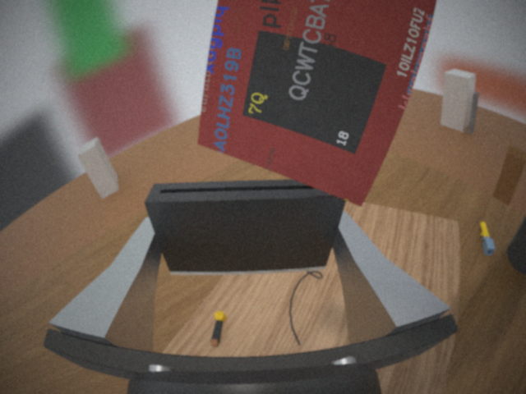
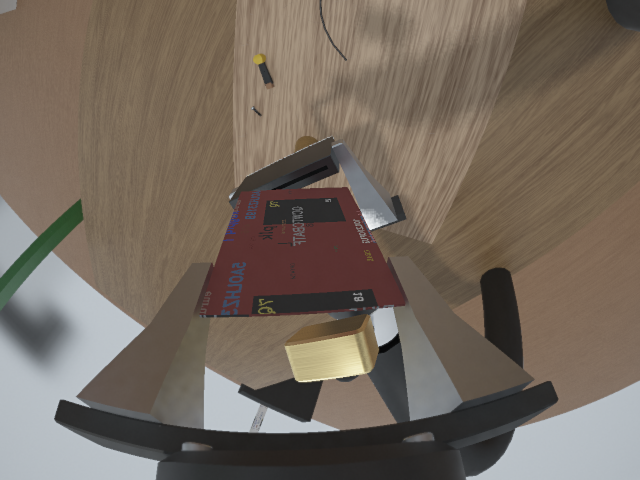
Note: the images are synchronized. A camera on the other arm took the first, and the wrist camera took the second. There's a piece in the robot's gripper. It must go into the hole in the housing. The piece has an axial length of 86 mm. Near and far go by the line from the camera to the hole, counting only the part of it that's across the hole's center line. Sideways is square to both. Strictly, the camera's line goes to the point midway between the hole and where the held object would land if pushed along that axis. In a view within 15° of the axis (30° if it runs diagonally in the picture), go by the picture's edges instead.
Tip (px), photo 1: [274, 172]
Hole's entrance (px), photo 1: [245, 188]
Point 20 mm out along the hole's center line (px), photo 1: [243, 127]
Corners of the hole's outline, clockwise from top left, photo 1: [161, 189], [328, 184], [330, 188], [160, 193]
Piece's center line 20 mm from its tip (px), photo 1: [292, 106]
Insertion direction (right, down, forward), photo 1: [0.00, 0.81, 0.59]
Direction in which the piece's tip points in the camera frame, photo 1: [-0.19, 0.80, 0.57]
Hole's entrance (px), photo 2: [280, 187]
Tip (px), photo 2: [294, 189]
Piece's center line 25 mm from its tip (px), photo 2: [295, 210]
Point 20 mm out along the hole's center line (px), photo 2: [272, 205]
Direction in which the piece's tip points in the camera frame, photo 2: [-0.08, -0.51, 0.86]
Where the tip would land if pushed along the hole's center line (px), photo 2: [296, 183]
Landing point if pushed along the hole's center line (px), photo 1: [273, 191]
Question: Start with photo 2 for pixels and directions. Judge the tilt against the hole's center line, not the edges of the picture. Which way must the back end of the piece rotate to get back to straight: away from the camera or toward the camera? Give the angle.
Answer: Away from the camera, 8°
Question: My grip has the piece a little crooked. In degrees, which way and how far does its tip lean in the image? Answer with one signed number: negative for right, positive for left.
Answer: 7°
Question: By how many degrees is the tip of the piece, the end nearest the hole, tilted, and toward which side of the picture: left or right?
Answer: 7° to the left
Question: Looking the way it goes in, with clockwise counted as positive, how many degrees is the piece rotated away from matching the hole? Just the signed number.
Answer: +26
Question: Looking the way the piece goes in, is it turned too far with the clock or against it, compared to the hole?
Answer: With it
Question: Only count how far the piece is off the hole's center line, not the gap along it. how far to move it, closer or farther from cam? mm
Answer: farther, 5 mm
